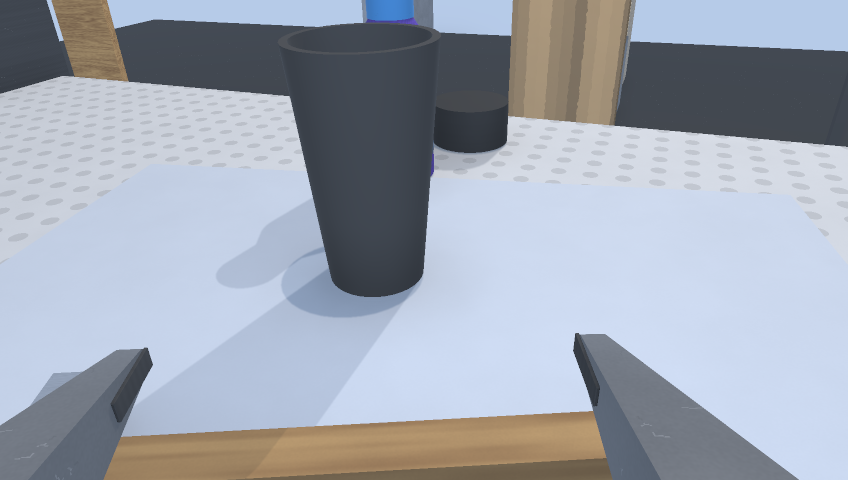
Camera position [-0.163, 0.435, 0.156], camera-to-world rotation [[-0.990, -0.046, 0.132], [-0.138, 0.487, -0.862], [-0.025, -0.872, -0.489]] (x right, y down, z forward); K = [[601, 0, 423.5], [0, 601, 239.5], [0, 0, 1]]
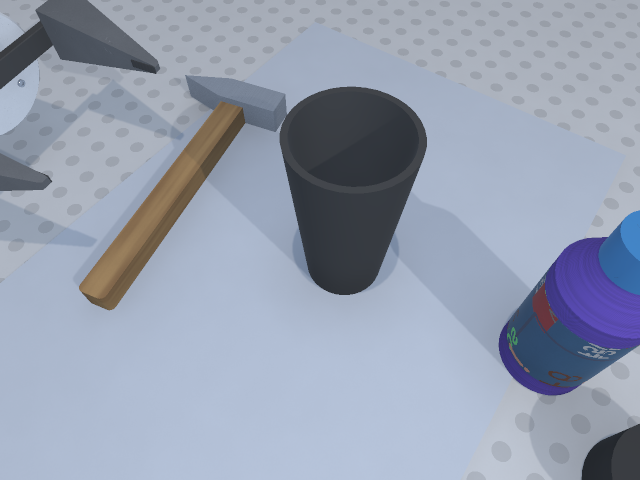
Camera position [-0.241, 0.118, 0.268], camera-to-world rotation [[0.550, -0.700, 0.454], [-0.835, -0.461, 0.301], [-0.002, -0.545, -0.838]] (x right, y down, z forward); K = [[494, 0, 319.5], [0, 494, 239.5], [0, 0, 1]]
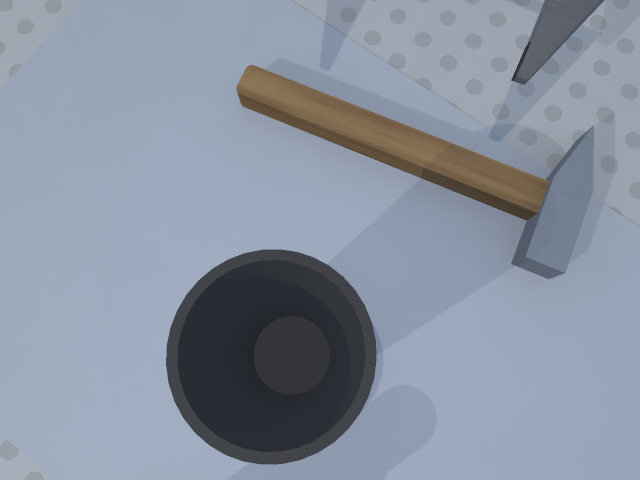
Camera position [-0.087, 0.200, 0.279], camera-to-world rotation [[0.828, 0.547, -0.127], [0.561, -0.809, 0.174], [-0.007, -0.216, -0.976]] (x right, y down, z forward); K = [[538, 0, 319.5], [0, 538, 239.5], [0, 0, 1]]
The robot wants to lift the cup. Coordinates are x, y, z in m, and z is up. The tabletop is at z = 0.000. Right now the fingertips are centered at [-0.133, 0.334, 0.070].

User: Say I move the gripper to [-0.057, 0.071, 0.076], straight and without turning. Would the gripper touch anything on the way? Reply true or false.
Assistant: true

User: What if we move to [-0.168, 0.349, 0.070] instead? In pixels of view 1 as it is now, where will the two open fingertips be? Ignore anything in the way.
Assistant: [279, 421] and [767, 404]

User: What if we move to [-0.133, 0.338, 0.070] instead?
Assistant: [141, 367] and [575, 352]

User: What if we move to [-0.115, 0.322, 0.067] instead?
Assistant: [111, 329] and [493, 317]

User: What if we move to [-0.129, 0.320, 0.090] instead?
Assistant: [144, 244] and [559, 231]
